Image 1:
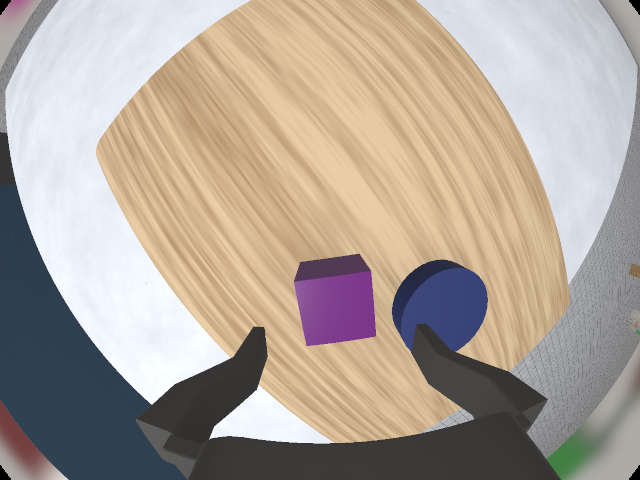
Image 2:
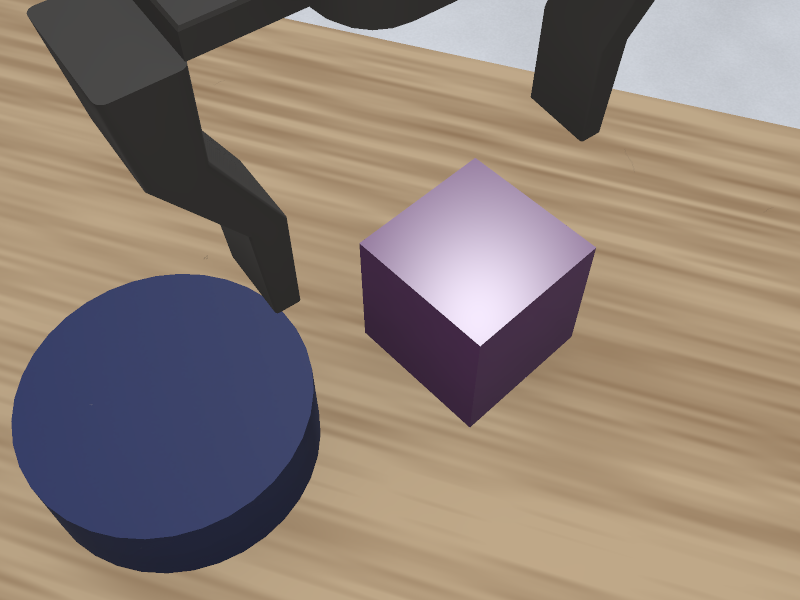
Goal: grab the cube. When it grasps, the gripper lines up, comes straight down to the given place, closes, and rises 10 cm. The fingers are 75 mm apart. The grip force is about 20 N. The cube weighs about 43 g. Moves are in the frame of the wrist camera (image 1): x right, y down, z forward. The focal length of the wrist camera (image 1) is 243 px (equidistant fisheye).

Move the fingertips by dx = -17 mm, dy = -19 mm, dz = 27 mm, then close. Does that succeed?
Yes.
